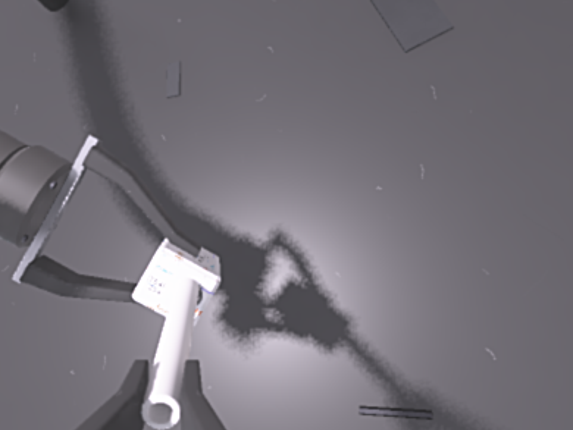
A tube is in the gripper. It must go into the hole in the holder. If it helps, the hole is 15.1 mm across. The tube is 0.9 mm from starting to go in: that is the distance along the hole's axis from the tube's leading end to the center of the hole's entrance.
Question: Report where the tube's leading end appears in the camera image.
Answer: (187, 288)

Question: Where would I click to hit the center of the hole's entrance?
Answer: (189, 295)

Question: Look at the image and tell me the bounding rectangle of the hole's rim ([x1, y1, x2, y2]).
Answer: [175, 282, 202, 308]

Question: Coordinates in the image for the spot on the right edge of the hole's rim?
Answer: (202, 297)

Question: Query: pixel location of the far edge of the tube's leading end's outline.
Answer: (185, 298)

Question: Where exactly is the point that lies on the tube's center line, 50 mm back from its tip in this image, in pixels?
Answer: (177, 333)

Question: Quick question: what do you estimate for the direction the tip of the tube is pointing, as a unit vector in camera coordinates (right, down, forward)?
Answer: [-0.02, -0.24, 0.97]

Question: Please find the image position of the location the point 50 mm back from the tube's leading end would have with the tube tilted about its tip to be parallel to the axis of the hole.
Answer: (180, 321)

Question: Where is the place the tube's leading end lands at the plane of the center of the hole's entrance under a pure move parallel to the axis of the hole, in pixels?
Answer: (187, 287)

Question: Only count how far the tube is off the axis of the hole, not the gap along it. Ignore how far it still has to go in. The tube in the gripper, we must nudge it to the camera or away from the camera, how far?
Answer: Away from the camera, 3.9 mm.

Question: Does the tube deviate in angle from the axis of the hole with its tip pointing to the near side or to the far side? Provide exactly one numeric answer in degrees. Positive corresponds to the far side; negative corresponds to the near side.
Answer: -6.9

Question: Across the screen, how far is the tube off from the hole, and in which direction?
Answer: 1.9 mm to the left

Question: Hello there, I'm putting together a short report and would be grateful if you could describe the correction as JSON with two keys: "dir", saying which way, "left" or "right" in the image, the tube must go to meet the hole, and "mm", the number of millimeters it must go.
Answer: {"dir": "right", "mm": 1.9}
